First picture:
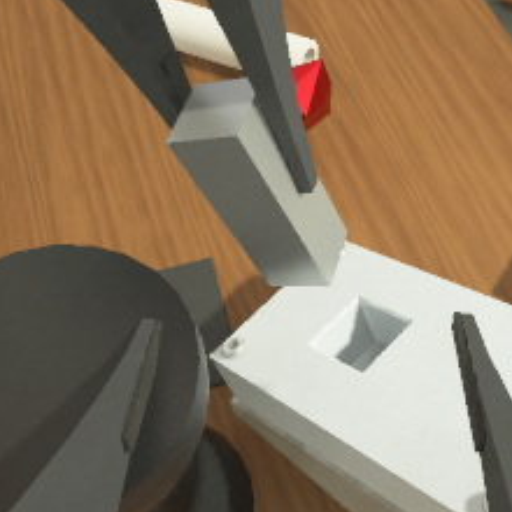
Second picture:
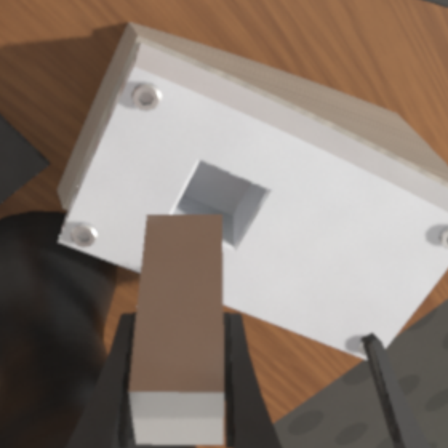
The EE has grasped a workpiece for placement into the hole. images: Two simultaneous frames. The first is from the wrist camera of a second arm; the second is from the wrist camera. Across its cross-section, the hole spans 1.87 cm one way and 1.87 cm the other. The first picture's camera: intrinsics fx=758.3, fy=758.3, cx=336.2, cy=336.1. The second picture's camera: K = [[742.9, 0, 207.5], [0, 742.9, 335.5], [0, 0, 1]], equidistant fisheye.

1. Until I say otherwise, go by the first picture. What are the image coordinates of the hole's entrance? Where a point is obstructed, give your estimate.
(359, 332)
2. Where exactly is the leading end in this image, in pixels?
(308, 259)
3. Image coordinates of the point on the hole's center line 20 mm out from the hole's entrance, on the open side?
(336, 277)
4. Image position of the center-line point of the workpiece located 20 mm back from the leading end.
(274, 204)
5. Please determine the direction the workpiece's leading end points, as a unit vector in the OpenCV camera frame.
[0.35, 0.53, 0.77]
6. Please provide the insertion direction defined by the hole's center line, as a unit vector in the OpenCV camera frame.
[0.30, 0.66, 0.69]
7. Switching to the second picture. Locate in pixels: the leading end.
(185, 243)
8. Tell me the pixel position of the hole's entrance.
(217, 206)
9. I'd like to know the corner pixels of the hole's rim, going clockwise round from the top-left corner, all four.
(199, 162), (267, 191), (234, 248), (168, 221)
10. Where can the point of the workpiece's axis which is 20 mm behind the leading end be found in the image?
(182, 307)
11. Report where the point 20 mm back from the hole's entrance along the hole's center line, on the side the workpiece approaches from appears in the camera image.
(218, 248)
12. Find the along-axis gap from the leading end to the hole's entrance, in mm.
23 mm
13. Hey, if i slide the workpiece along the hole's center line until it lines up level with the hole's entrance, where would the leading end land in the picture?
(187, 194)
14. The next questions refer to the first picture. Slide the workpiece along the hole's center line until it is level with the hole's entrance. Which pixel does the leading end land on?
(337, 322)
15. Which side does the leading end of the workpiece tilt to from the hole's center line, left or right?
right
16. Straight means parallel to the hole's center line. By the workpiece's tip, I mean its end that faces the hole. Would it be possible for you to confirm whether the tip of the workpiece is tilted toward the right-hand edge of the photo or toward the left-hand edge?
It is tilted toward the right-hand edge.
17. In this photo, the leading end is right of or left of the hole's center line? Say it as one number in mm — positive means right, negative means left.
-4
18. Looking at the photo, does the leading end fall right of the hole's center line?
no
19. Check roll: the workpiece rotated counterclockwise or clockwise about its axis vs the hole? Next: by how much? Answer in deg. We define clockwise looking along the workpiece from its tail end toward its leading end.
counterclockwise, 25°
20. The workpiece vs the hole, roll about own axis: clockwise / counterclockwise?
counterclockwise
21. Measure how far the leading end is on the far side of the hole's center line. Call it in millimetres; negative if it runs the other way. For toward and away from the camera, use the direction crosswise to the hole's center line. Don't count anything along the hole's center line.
7
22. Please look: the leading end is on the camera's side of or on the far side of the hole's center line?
far side
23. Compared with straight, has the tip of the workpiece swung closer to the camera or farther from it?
farther
